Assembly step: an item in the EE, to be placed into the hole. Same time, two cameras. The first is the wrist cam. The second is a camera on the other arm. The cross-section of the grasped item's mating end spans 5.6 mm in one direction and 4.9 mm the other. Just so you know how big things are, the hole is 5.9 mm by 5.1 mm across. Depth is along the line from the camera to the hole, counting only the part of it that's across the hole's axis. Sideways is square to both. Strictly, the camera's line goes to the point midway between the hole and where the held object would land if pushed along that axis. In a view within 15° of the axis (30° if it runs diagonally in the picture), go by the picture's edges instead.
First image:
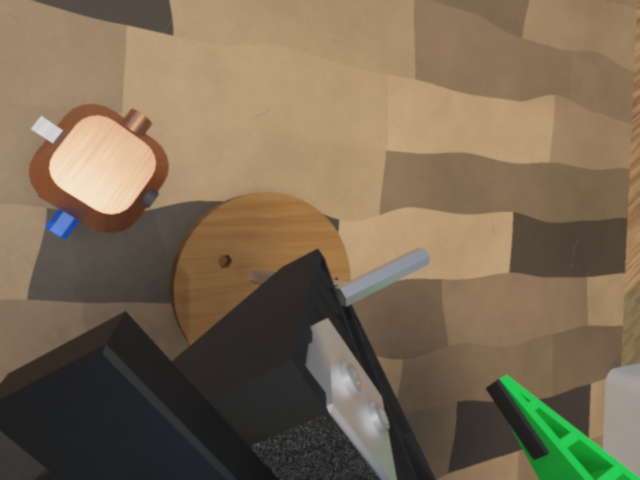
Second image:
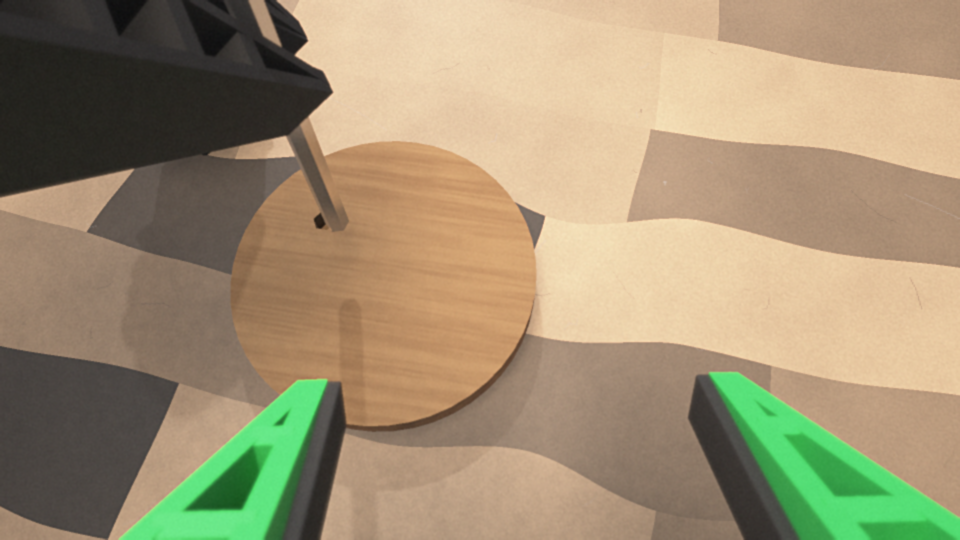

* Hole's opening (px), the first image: x=225, y=261
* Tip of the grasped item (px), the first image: x=254, y=276
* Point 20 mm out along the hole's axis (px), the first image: x=240, y=265
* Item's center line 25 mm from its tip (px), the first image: x=278, y=280
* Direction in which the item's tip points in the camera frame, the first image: [-0.46, 0.01, 0.89]
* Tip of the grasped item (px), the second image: x=337, y=223
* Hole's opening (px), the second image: x=324, y=220
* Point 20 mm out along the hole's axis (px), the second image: x=302, y=181
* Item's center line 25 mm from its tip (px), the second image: x=312, y=163
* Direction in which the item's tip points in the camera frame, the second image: [0.01, 0.42, 0.91]
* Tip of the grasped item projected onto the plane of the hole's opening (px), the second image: x=348, y=243
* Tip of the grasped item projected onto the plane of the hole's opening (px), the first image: x=244, y=273
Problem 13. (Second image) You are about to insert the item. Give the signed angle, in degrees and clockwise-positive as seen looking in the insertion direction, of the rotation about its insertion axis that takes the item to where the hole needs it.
+19°
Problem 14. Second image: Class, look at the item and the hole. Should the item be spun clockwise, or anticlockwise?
clockwise
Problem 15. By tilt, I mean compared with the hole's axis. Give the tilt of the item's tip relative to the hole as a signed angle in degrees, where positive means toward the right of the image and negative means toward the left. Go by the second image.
-2°
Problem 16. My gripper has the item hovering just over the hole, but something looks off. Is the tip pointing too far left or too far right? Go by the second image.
Too far left.
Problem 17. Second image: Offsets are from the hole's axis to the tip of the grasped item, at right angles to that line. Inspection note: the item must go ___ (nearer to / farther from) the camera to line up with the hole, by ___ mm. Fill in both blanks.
Farther from, 9 mm
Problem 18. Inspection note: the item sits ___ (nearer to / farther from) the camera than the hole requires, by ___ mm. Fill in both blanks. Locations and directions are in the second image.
Nearer to, 9 mm
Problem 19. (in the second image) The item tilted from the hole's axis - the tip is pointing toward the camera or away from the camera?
Toward
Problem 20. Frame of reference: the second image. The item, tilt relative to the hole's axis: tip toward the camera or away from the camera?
Toward
